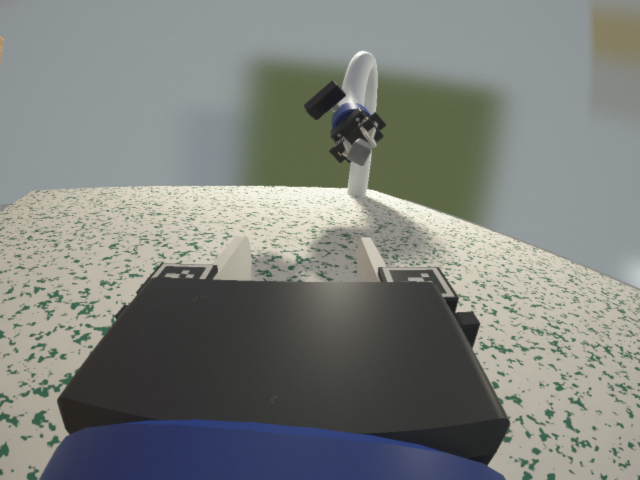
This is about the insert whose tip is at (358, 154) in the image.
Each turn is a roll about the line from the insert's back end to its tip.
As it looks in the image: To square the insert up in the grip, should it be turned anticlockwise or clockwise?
Clockwise

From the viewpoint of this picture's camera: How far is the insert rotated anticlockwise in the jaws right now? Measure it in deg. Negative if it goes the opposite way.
23
